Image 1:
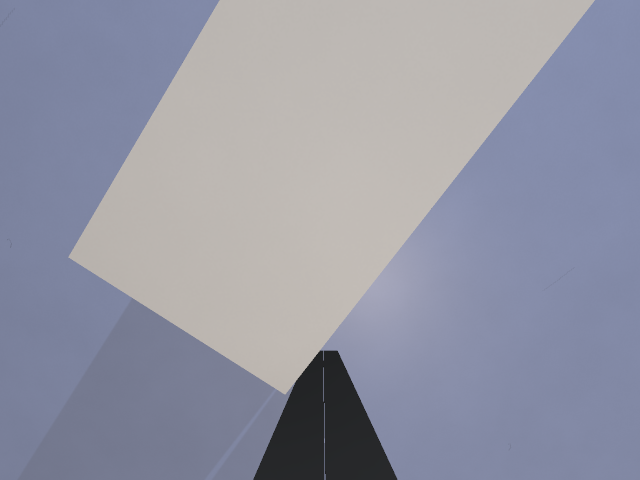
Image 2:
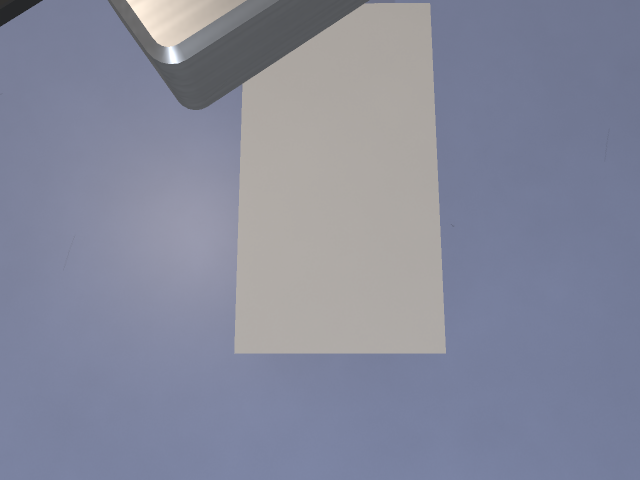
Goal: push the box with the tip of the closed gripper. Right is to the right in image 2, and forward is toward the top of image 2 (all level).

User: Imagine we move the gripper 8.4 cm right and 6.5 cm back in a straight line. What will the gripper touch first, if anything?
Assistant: The box
